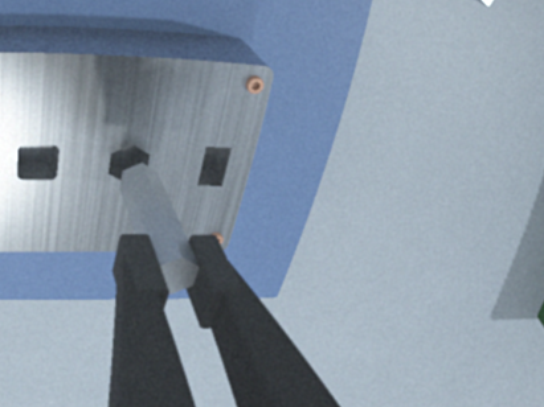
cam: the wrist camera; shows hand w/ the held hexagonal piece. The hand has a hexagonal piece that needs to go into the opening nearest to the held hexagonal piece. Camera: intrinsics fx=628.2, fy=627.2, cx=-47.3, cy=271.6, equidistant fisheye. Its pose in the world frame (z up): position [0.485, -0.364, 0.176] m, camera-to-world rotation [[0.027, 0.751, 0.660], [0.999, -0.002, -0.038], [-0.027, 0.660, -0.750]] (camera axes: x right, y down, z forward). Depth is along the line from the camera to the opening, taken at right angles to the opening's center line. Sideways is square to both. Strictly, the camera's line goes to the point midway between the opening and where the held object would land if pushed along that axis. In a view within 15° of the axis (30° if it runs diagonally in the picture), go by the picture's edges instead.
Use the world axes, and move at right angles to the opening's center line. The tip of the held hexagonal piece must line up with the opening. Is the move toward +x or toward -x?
-x
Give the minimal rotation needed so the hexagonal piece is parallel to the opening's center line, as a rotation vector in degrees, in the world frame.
[2, -1, 0]
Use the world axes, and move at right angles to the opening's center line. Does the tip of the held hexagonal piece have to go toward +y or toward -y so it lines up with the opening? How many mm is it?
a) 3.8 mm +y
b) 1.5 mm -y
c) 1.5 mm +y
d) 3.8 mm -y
b
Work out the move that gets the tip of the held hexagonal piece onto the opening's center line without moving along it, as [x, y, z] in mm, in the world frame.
[-1.1, -1.5, 0.0]
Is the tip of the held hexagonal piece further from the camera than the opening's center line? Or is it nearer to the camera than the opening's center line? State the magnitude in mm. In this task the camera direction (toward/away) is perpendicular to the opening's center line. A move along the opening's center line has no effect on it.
1.6 mm further
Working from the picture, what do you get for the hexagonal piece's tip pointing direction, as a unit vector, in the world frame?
[-0.02, -0.03, -1.00]
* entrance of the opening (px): [129, 164]
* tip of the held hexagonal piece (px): [138, 180]
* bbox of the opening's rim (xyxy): [108, 145, 149, 182]
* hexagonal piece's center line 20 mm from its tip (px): [156, 225]
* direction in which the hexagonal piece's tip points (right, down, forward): [0.00, -0.67, 0.74]
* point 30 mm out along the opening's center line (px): [152, 228]
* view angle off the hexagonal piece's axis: 37°
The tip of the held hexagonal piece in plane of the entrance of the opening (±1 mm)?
no
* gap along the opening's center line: 6.7 mm
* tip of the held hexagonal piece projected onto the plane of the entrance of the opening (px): [133, 167]
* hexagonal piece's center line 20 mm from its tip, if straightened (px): [154, 224]
